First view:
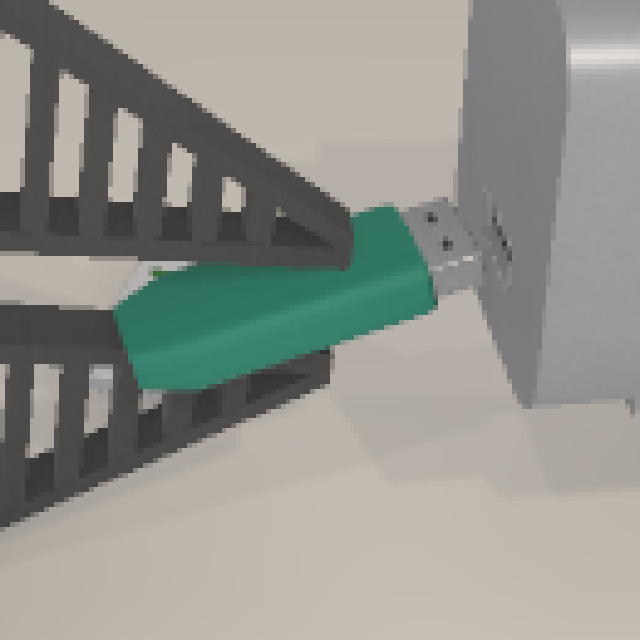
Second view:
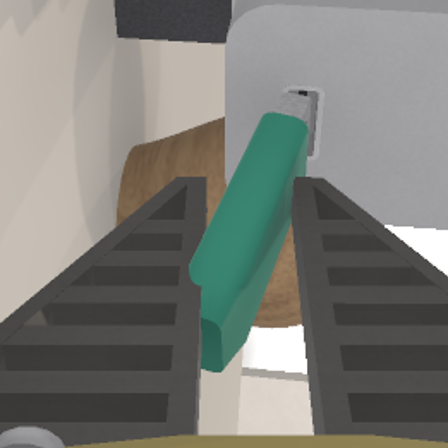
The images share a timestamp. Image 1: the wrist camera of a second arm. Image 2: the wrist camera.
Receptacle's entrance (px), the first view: [497, 240]
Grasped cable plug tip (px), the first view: [467, 238]
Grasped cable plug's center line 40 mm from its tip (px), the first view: [149, 341]
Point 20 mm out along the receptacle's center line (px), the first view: [334, 249]
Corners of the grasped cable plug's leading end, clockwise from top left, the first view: [446, 194], [482, 253], [488, 283], [452, 225]
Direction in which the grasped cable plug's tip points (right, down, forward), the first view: [0.91, -0.32, 0.26]
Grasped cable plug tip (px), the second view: [296, 124]
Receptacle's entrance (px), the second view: [301, 124]
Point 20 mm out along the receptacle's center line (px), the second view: [297, 202]
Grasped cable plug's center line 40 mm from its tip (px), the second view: [209, 324]
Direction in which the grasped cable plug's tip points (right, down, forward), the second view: [0.33, -0.61, 0.72]
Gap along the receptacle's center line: 3.3 mm
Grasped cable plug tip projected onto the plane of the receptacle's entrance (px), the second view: [296, 113]
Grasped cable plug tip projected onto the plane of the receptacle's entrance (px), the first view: [492, 237]
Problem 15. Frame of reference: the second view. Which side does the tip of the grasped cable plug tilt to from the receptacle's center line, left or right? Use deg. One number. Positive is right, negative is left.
+13.5
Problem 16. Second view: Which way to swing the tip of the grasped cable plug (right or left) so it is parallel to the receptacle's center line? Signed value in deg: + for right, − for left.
-13.5
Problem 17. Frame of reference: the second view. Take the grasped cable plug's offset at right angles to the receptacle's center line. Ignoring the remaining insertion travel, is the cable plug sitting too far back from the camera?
No.
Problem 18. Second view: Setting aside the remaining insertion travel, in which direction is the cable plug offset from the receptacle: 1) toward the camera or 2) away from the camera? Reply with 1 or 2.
1
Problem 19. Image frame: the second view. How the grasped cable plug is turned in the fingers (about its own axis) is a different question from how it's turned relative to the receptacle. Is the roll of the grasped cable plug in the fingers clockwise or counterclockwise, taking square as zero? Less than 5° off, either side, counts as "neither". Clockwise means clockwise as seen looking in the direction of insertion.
neither
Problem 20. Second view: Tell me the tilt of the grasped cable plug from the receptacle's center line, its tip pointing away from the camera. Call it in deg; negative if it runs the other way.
-6.2
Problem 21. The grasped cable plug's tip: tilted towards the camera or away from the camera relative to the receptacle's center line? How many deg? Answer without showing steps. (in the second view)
Towards, 6.2°
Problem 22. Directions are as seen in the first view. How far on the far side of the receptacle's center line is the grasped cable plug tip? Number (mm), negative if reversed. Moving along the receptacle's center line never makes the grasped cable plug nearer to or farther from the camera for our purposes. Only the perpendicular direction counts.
+2.2
